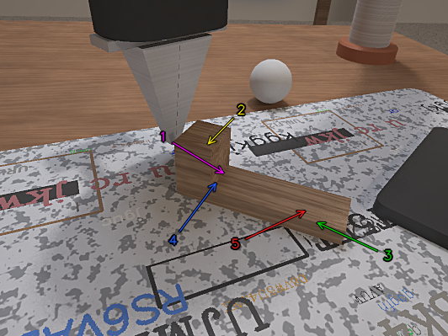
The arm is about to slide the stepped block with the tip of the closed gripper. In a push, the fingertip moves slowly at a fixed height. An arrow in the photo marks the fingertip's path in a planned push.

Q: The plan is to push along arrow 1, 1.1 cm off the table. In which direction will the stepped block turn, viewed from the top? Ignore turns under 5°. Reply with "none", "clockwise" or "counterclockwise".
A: none
